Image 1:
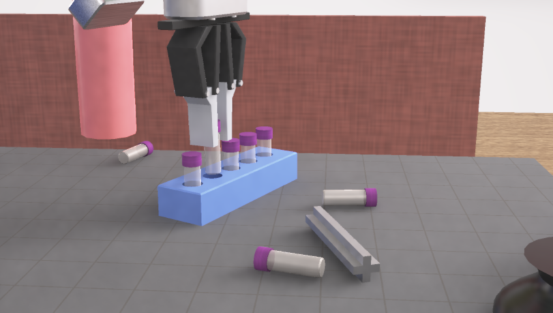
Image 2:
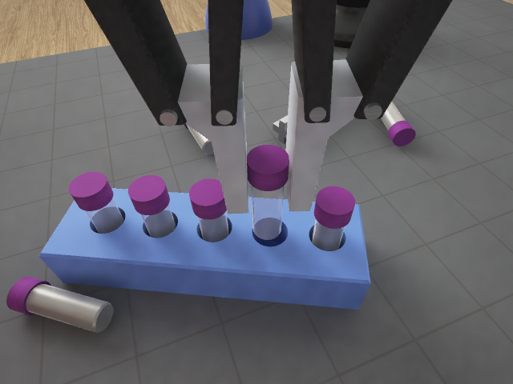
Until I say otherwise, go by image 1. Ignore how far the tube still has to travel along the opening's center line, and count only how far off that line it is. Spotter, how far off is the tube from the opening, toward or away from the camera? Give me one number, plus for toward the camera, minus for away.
-1.2 mm
